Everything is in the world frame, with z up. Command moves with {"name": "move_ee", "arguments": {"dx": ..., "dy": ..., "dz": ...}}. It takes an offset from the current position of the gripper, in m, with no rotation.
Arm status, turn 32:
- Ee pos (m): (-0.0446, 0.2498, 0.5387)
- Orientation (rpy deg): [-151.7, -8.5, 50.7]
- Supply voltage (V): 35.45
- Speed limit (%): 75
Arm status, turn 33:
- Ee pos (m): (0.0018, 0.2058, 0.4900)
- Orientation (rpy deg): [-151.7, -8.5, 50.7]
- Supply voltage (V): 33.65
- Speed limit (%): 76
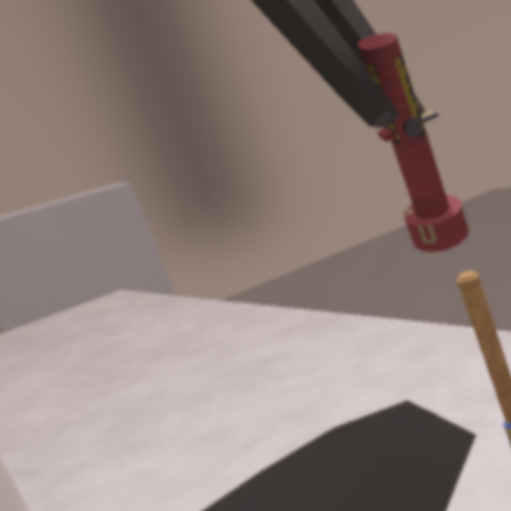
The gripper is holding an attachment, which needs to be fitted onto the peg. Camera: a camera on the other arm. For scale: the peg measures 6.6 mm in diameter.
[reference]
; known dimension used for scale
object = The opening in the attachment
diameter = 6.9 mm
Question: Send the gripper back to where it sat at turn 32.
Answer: {"name": "move_ee", "arguments": {"dx": -0.0464, "dy": 0.0440, "dz": 0.0487}}
